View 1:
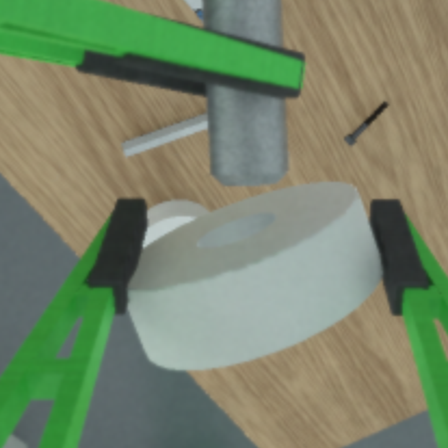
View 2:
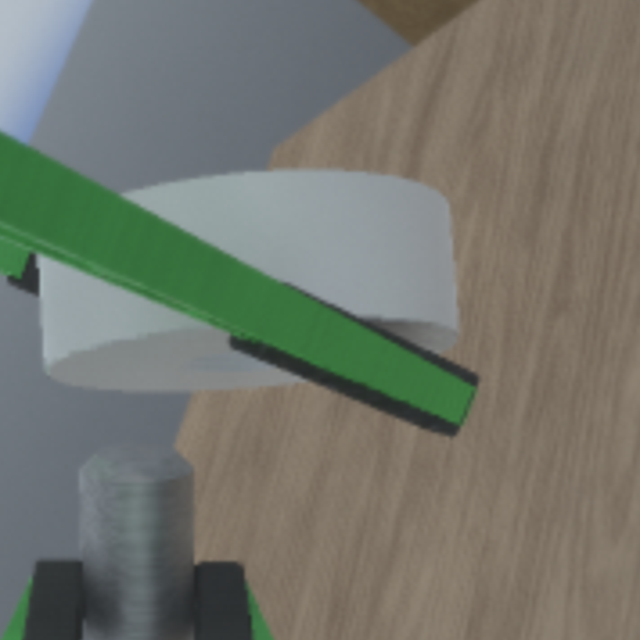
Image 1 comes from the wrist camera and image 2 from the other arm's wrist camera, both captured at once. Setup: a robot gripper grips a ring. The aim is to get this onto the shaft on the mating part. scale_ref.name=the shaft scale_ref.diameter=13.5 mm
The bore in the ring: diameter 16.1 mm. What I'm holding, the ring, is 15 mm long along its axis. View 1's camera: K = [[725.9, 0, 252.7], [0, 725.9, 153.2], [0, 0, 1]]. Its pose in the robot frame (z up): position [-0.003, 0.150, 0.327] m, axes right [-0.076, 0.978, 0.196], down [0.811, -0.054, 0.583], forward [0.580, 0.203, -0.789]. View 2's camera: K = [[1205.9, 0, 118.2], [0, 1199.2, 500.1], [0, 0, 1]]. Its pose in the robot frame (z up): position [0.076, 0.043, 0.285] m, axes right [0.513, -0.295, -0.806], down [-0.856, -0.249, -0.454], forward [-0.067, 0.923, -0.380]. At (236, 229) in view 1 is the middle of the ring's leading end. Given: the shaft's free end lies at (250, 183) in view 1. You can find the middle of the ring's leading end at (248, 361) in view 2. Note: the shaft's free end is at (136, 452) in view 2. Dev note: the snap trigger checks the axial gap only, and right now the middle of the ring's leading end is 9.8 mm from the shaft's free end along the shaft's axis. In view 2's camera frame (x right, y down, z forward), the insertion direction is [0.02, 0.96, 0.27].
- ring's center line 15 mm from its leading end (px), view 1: (262, 300)
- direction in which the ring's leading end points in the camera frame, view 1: [-0.34, -0.93, -0.15]
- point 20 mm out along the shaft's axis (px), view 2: (132, 280)
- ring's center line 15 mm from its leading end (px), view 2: (240, 236)
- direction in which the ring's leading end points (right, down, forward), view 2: [0.06, 1.00, -0.05]
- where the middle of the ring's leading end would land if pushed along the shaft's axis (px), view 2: (248, 442)
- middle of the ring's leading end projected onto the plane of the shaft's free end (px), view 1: (234, 178)
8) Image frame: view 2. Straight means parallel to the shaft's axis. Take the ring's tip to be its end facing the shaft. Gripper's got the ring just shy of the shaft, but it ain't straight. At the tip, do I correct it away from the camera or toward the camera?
Away
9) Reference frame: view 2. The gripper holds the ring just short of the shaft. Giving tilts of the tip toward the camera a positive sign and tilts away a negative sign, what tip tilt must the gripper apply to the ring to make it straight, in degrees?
-18°
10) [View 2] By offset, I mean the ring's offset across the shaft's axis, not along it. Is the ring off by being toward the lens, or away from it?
Away from the lens, 5 mm.
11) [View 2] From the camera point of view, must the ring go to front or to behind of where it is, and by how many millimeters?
To front, 5 mm
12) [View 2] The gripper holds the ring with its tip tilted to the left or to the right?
The tip is tilted to the right.
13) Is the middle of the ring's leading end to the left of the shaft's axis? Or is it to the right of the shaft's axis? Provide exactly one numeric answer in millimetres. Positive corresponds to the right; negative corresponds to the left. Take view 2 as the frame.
13
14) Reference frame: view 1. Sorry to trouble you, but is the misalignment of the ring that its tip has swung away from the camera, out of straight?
No
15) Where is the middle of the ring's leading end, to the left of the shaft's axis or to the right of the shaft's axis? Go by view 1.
left
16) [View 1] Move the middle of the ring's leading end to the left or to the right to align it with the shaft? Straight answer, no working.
right
